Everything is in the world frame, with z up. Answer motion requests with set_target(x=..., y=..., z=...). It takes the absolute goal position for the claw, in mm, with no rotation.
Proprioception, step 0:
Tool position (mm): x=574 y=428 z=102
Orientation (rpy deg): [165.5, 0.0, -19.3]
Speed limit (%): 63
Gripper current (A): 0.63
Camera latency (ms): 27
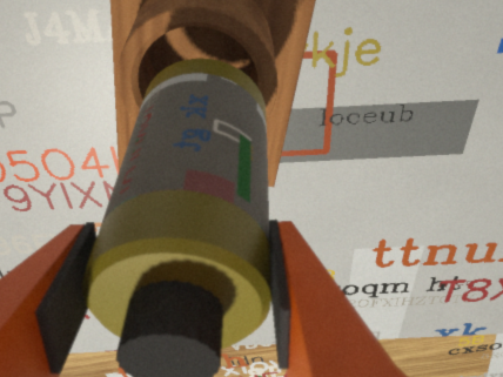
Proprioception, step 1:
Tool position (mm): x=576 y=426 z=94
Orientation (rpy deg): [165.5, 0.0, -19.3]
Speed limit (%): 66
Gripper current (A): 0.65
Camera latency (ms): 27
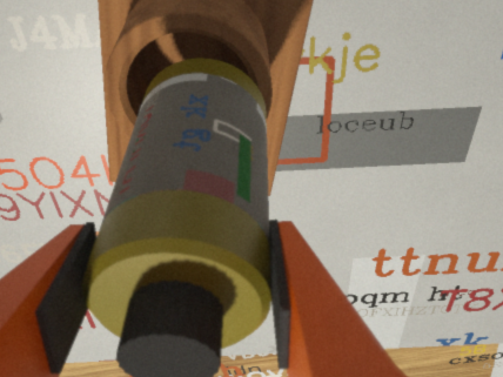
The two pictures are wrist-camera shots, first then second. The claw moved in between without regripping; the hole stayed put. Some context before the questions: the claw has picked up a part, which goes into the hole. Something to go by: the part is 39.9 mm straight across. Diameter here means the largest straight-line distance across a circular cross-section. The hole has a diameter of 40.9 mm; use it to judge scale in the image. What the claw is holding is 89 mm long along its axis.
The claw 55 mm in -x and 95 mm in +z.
set_target(x=521, y=426, z=189)

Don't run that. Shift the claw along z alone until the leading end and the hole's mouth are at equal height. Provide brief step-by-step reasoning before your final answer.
Now at x=576 y=426 z=94
Move by x=0 y=0 z=-1
x: 576 + 0 = 576
y: 426 + 0 = 426
z: 94 - 1 = 93
=> set_target(x=576, y=426, z=93)

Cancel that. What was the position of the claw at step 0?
x=574 y=428 z=102
